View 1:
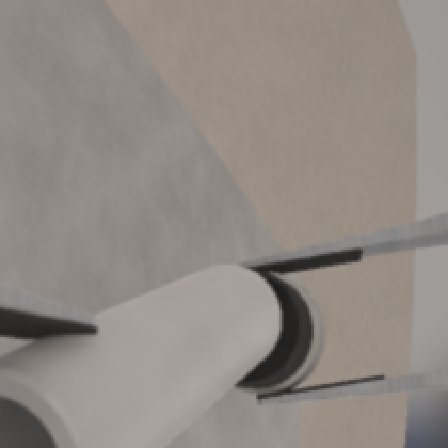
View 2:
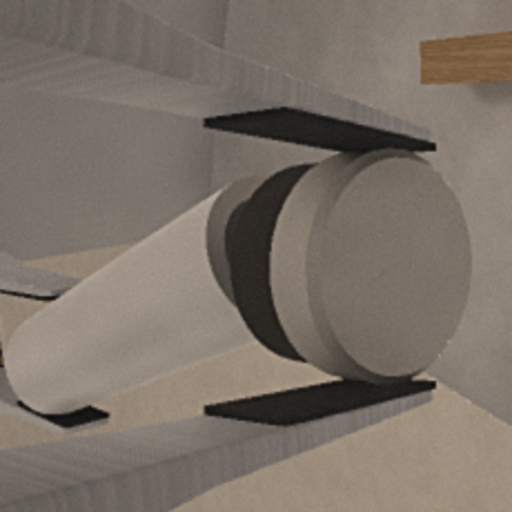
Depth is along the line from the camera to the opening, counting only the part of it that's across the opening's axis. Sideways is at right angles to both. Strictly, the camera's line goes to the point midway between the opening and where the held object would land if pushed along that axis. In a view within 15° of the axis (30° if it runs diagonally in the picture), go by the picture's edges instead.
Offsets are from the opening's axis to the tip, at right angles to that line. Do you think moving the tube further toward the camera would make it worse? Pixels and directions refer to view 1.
No
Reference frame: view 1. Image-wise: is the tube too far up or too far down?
Too far up
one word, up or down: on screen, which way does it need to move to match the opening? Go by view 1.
down
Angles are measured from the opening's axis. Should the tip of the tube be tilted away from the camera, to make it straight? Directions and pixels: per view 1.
No
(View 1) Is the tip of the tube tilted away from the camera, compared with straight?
Yes
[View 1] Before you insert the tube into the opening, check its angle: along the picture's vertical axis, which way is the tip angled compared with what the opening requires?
Up
